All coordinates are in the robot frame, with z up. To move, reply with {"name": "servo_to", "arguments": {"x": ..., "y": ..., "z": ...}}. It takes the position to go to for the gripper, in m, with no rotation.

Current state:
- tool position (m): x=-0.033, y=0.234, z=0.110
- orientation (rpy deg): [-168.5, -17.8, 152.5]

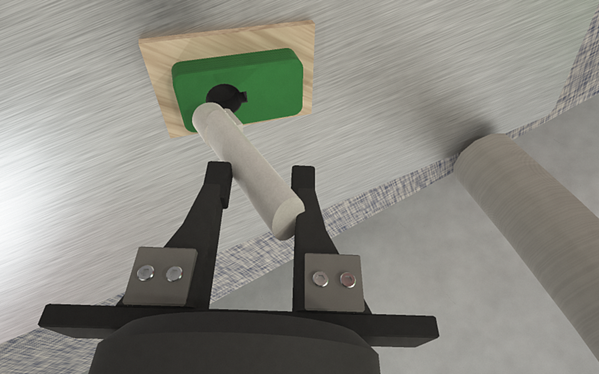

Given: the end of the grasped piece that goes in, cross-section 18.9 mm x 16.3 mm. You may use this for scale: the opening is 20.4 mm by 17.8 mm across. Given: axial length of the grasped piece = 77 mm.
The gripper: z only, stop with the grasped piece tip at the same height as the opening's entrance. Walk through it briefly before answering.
Now at x=-0.033, y=0.234, z=0.110
Move by x=0.000, y=0.000, z=-0.013
x: -0.033 + 0.000 = -0.033
y: 0.234 + 0.000 = 0.234
z: 0.110 - 0.013 = 0.097
Answer: {"name": "servo_to", "arguments": {"x": -0.033, "y": 0.234, "z": 0.097}}
